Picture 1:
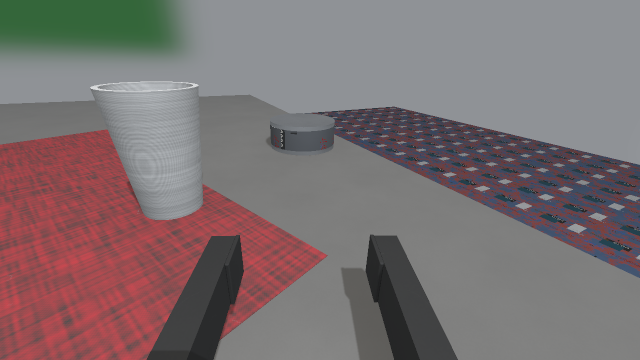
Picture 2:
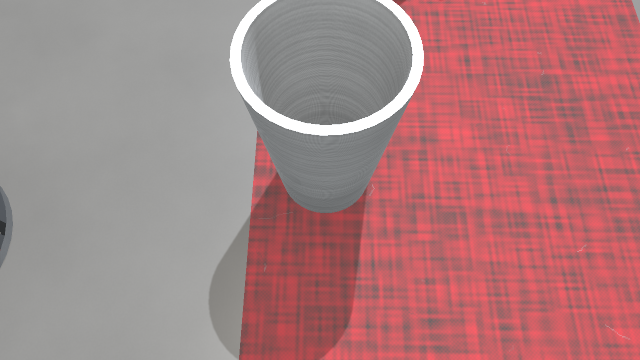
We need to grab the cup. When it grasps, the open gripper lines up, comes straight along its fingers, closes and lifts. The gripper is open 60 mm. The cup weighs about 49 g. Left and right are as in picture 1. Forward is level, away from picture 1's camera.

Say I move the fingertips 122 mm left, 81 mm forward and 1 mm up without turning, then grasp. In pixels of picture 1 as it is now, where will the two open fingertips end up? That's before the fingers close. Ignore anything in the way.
(103, 176) and (187, 176)

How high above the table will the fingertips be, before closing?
27 mm

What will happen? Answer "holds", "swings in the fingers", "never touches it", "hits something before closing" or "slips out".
hits something before closing

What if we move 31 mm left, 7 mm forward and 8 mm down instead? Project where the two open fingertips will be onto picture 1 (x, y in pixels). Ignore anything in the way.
(186, 255) and (304, 254)

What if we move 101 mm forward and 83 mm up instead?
(269, 59) and (356, 62)
